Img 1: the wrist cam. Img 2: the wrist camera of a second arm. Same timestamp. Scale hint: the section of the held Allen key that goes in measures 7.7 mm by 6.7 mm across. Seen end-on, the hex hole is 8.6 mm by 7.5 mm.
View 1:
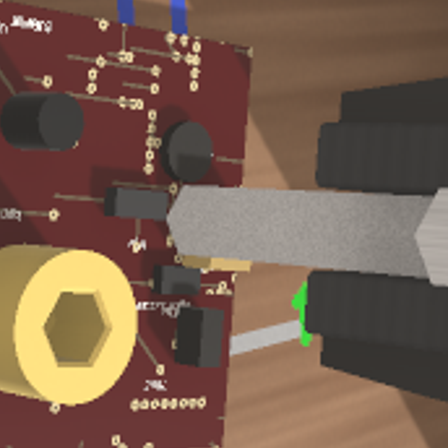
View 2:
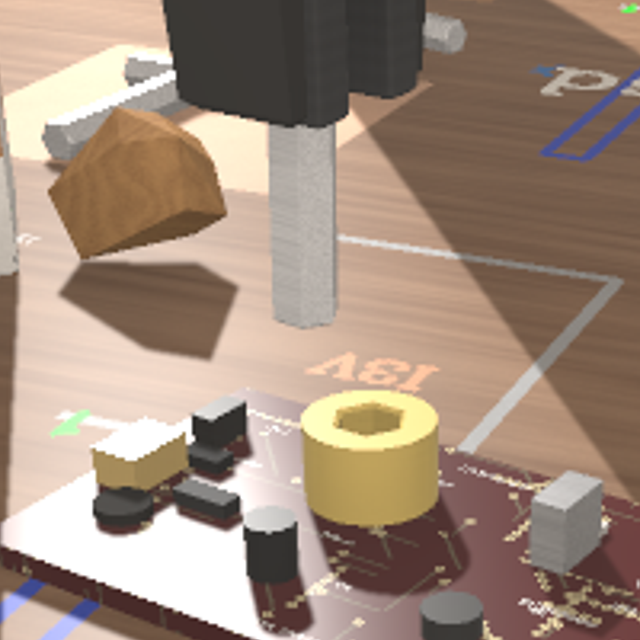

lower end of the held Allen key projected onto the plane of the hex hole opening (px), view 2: [313, 458]
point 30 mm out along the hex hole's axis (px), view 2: [361, 176]
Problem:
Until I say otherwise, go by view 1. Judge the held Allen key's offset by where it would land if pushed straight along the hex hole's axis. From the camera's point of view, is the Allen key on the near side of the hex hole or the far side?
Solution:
The near side.
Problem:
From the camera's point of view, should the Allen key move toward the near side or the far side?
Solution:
Toward the far side.
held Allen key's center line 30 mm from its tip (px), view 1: [425, 237]
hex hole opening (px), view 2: [369, 418]
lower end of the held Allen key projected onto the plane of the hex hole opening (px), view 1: [81, 212]
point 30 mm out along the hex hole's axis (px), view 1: [279, 359]
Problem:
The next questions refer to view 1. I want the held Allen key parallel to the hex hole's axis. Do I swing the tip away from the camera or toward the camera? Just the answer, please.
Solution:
toward
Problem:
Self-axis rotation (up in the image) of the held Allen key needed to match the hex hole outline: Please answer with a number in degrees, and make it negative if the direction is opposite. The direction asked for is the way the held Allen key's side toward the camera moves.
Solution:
0
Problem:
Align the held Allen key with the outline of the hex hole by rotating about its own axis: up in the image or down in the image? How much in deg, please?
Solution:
0°
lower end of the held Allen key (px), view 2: [305, 316]
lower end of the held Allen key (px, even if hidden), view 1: [193, 220]
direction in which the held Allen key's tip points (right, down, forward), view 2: [-0.05, 0.82, 0.57]
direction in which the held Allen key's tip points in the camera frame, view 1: [-0.68, -0.09, 0.73]
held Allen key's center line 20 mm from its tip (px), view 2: [301, 139]
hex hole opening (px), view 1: [77, 327]
